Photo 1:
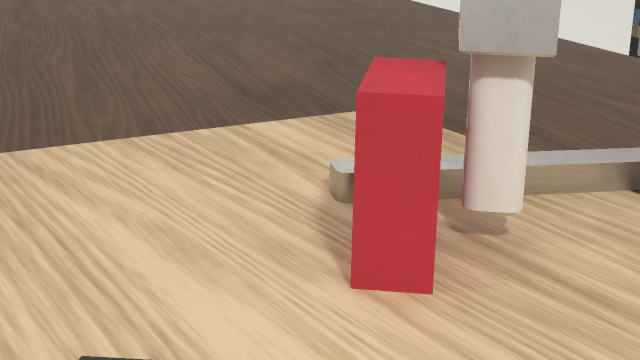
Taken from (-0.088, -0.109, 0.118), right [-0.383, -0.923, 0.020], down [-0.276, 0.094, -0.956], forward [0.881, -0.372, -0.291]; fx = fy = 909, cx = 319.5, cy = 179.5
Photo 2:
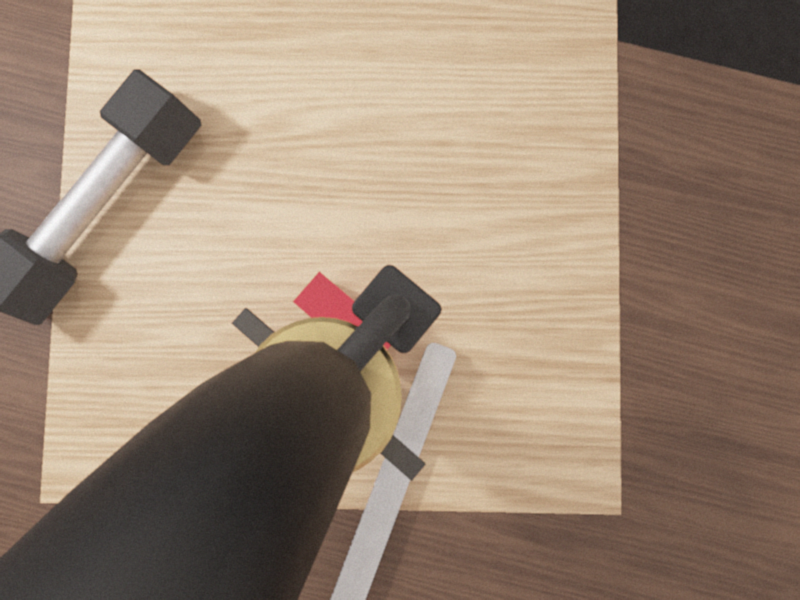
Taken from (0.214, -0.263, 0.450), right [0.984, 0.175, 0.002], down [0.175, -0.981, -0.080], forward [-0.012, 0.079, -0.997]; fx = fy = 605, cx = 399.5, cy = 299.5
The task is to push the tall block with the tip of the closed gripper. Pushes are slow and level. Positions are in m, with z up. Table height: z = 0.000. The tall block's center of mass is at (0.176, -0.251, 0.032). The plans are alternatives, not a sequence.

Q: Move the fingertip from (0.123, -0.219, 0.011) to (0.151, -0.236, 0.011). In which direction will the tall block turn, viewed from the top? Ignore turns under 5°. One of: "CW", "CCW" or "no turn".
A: no turn

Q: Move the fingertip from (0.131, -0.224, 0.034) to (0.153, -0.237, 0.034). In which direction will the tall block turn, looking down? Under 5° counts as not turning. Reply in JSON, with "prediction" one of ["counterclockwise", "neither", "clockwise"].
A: {"prediction": "neither"}

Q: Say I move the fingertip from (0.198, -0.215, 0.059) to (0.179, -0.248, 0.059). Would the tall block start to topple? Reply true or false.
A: true
